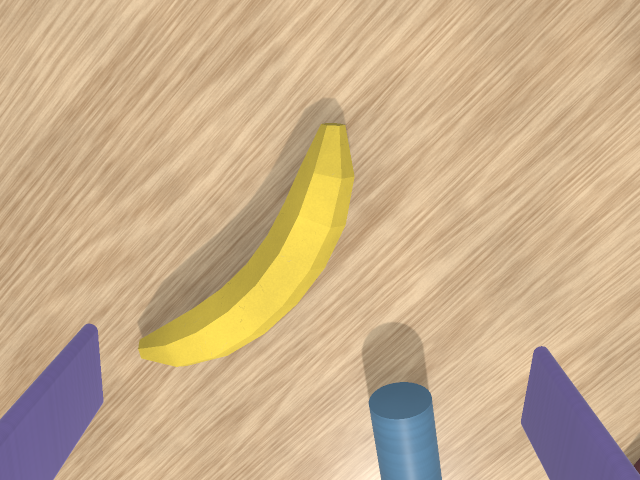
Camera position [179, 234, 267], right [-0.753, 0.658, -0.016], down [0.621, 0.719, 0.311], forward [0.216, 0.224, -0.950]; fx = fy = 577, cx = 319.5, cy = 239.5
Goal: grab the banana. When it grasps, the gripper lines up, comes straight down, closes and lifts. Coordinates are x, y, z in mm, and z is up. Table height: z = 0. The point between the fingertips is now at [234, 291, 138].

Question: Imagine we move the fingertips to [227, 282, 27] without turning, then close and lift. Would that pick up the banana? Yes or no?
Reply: No

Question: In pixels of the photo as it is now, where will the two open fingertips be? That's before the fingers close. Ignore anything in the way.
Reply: [193, 209] and [445, 222]

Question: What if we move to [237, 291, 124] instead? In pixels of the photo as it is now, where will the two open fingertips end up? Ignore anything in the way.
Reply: [111, 347] and [502, 367]

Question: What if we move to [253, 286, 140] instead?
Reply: [33, 400] and [456, 421]

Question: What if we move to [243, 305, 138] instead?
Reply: [117, 421] and [528, 442]

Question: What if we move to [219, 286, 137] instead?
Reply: [126, 317] and [561, 339]
